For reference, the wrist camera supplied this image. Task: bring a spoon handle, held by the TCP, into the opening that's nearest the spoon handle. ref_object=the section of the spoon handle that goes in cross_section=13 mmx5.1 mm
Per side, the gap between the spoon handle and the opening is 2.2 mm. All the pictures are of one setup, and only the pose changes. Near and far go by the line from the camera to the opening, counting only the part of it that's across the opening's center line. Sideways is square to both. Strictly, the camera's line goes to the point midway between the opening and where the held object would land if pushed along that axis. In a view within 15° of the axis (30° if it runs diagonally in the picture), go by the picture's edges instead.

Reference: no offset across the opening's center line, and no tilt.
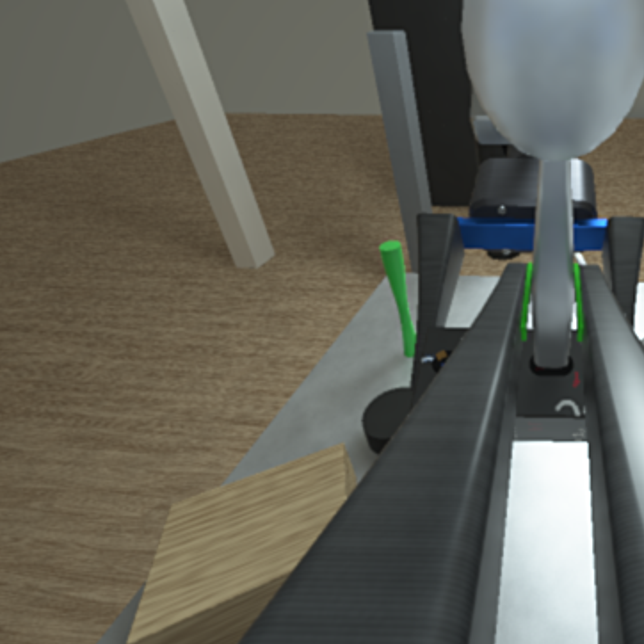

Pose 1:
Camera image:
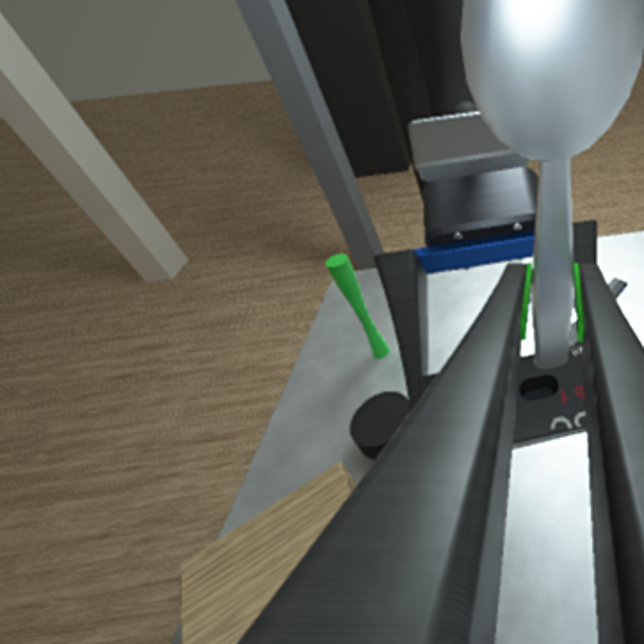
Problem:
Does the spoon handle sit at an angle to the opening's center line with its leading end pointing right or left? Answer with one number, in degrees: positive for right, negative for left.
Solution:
2
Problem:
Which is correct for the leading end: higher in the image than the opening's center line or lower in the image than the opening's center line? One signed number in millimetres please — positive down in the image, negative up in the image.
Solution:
-4.4
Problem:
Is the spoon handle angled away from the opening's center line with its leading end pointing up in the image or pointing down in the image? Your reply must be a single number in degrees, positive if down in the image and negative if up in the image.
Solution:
8
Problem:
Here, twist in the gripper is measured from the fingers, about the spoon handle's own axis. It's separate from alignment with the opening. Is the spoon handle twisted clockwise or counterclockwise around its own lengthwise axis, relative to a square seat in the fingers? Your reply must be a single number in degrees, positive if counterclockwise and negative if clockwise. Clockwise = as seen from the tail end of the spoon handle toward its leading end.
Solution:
12
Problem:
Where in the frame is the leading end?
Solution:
[551, 363]
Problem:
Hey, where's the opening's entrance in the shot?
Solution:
[539, 387]

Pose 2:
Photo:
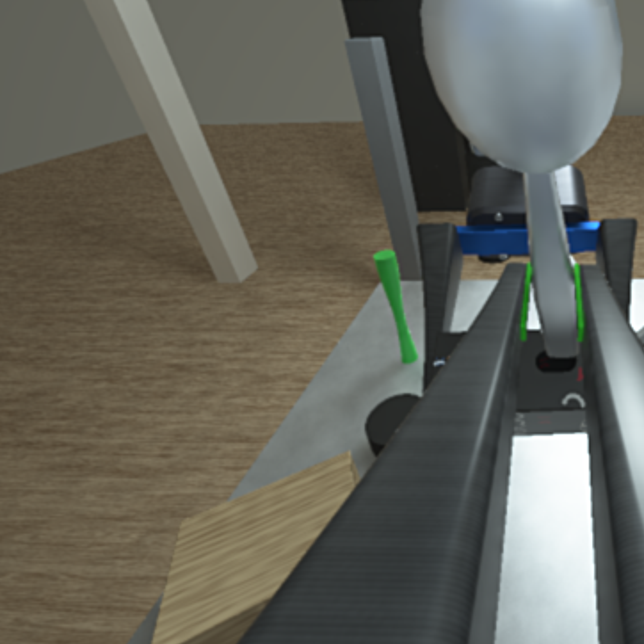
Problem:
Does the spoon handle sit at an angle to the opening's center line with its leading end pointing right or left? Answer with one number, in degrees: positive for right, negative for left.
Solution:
4
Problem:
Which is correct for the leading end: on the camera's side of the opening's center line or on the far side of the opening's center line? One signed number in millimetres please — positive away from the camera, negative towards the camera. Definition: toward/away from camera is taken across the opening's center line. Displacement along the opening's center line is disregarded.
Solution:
-0.7
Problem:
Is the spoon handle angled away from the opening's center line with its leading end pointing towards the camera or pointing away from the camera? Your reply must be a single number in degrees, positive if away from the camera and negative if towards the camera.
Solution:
4
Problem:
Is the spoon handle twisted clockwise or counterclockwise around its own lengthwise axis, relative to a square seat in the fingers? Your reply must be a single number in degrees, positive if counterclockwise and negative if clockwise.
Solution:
0
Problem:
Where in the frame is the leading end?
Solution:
[563, 353]
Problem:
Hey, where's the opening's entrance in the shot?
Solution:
[556, 361]

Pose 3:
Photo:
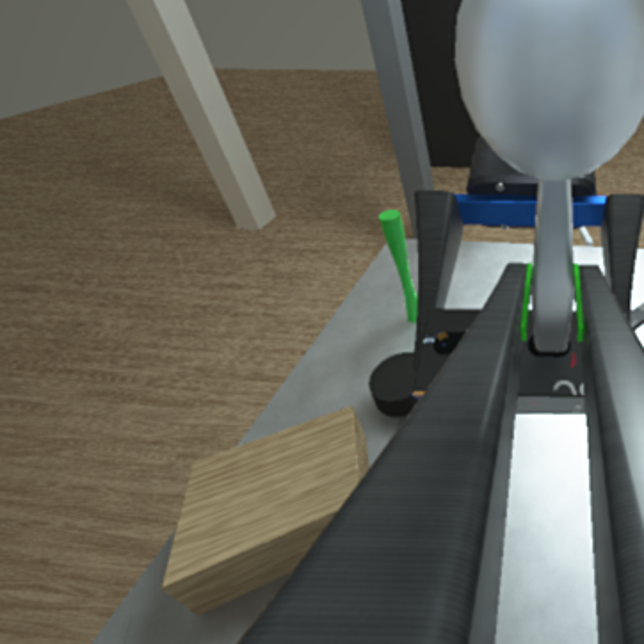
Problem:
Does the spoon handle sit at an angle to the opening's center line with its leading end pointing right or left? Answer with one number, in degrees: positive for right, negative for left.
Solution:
0
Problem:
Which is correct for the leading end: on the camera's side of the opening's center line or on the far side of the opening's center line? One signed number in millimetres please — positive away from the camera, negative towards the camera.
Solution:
-1.2
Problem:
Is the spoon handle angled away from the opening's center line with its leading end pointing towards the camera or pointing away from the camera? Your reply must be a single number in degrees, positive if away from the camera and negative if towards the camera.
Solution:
0
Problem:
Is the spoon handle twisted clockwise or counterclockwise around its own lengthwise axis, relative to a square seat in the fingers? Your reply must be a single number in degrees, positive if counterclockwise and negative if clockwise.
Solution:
0
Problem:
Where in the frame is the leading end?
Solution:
[551, 347]
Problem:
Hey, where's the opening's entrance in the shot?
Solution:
[549, 345]

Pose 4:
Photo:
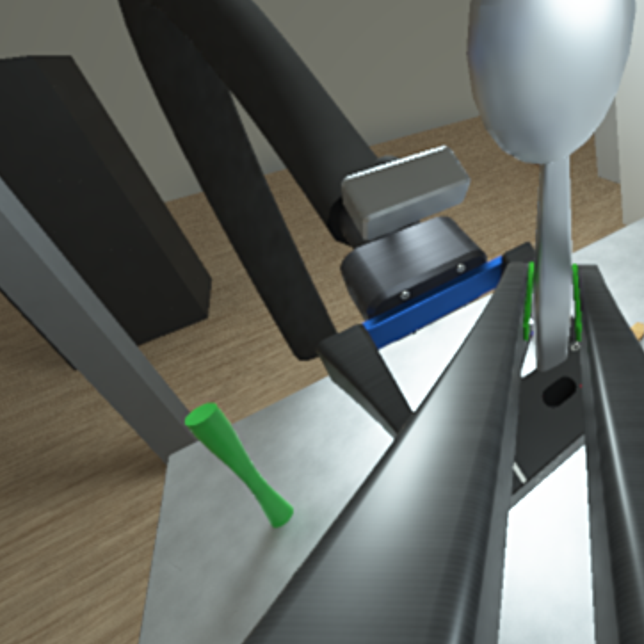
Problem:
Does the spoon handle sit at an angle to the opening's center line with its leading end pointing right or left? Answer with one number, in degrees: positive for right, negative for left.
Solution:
6
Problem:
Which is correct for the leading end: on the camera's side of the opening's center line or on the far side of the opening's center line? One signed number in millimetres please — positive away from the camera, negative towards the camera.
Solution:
-3.5
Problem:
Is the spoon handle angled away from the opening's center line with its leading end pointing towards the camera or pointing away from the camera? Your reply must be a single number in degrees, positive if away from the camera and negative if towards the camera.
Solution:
8
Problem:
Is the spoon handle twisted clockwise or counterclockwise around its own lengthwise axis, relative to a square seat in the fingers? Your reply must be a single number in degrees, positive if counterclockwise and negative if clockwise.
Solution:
29
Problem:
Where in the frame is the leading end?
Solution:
[551, 363]
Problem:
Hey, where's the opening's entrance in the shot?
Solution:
[559, 391]

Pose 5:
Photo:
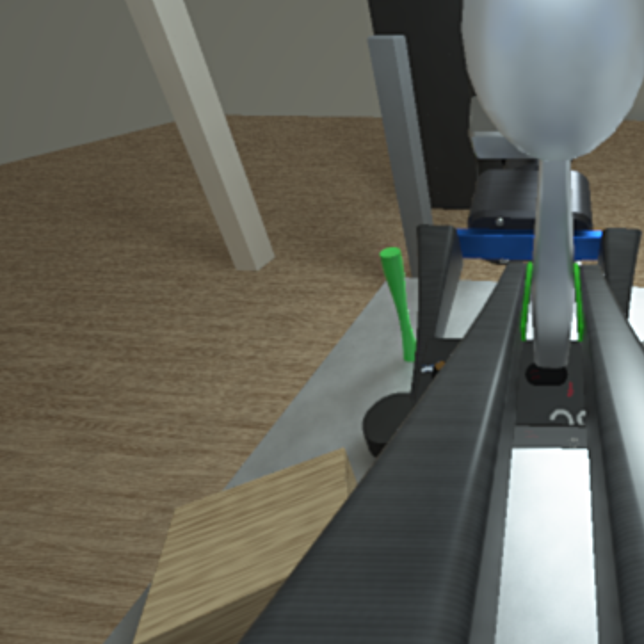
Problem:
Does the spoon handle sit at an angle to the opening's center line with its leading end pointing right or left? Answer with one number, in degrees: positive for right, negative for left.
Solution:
0
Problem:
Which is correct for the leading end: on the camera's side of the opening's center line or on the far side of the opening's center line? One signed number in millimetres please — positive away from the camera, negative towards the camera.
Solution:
1.0
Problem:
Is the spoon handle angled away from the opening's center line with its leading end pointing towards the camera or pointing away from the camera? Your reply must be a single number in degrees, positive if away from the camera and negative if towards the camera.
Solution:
0
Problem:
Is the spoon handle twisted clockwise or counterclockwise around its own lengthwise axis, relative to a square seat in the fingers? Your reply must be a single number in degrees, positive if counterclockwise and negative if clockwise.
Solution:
0
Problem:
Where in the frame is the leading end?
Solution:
[551, 363]
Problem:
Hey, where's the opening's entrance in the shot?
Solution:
[546, 374]

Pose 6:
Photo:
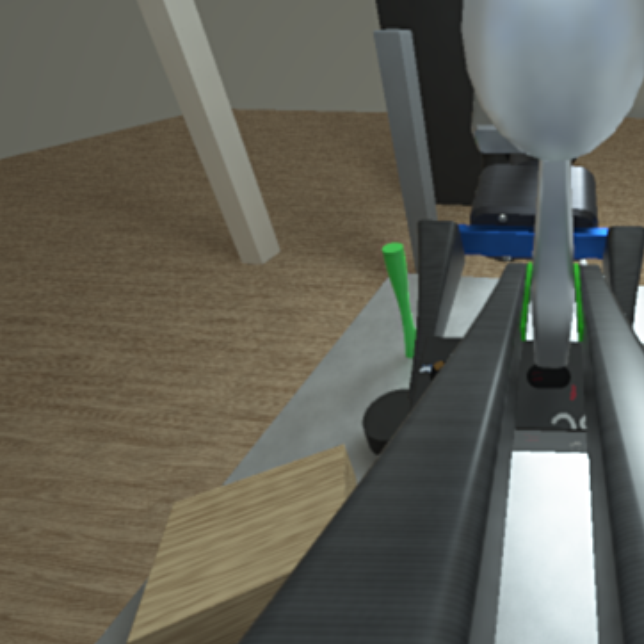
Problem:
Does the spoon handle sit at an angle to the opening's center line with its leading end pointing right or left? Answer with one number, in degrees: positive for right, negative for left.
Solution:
0
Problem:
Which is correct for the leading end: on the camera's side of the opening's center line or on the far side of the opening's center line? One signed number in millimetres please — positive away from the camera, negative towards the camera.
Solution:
3.7
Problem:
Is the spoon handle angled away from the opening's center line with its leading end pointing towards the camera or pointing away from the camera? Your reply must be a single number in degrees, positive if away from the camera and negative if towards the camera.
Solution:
0
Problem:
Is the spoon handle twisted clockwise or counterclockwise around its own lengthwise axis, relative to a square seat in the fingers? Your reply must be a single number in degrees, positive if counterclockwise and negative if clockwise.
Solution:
0
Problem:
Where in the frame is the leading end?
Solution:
[551, 363]
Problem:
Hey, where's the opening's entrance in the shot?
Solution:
[548, 376]

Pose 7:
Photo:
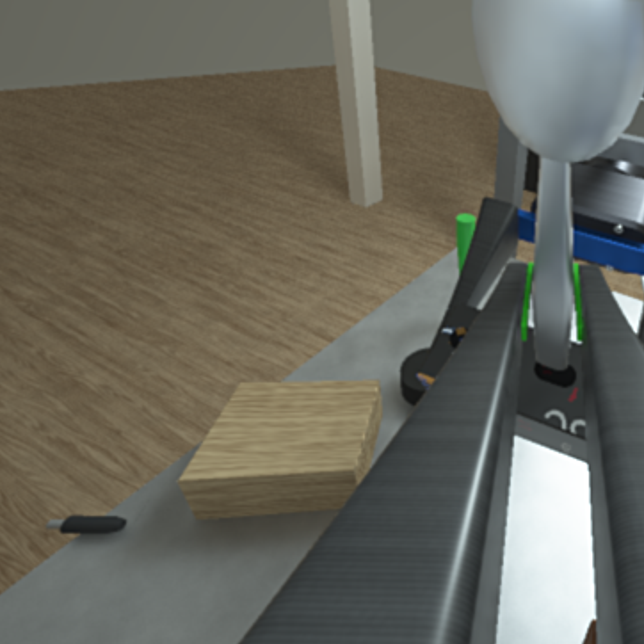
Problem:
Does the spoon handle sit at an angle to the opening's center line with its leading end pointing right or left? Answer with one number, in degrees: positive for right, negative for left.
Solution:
0
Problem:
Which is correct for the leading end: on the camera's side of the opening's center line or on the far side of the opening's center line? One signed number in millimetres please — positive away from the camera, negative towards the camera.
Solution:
1.4
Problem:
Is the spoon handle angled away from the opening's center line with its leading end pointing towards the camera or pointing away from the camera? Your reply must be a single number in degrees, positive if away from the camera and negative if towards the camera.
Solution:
0
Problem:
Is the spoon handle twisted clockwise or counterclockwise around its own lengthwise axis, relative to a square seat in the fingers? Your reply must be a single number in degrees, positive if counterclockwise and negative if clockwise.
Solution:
-19
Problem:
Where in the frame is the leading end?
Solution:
[551, 363]
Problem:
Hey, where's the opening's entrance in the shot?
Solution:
[555, 372]
